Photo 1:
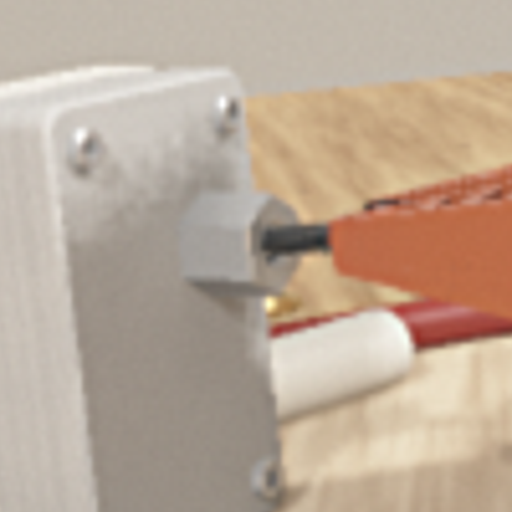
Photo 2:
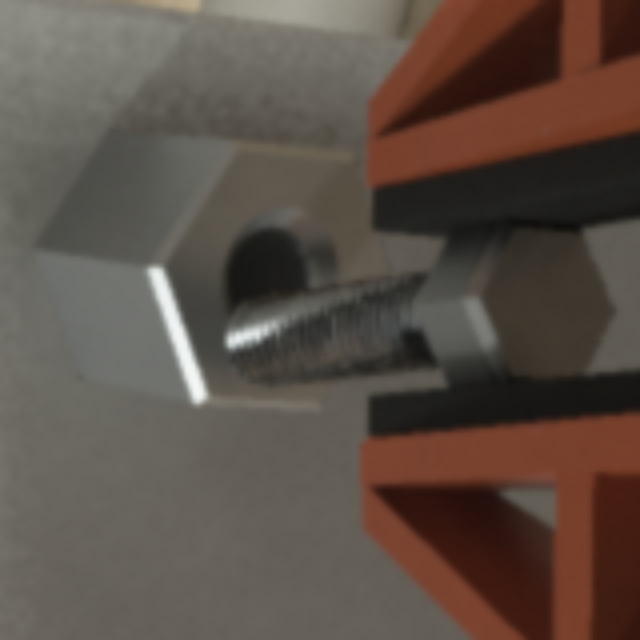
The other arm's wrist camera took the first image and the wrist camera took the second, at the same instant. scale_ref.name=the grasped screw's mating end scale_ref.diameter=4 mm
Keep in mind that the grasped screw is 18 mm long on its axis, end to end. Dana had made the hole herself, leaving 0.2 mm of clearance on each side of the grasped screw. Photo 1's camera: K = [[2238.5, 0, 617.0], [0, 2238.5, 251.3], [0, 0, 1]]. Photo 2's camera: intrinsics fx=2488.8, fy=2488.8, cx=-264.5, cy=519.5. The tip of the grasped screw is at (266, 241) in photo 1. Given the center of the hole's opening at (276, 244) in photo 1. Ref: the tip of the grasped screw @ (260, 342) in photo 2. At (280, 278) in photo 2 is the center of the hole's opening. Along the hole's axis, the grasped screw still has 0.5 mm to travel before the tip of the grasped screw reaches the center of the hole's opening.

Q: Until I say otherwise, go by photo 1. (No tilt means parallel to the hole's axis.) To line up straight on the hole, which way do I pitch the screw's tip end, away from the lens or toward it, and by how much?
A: Away from the lens, 11°
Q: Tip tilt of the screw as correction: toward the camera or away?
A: As correction, the tip should be tilted 11° away from the camera.
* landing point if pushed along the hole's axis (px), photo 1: (262, 241)
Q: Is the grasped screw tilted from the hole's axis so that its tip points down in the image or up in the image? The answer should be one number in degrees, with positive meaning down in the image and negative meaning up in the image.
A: +3
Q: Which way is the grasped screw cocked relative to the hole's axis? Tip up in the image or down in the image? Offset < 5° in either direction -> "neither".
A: neither
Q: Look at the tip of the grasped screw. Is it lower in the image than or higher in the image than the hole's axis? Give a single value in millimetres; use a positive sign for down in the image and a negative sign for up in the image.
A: -0.4
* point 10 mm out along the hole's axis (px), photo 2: (429, 301)
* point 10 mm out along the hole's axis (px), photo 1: (346, 245)
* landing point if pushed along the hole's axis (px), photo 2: (254, 341)
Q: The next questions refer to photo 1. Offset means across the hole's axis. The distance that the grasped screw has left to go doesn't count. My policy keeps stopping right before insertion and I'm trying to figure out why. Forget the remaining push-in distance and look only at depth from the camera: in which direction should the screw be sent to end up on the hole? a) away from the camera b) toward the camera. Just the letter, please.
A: a
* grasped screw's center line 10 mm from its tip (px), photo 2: (408, 323)
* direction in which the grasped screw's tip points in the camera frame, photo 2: [-0.39, 0.01, 0.92]
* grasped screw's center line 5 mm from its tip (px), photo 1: (304, 239)
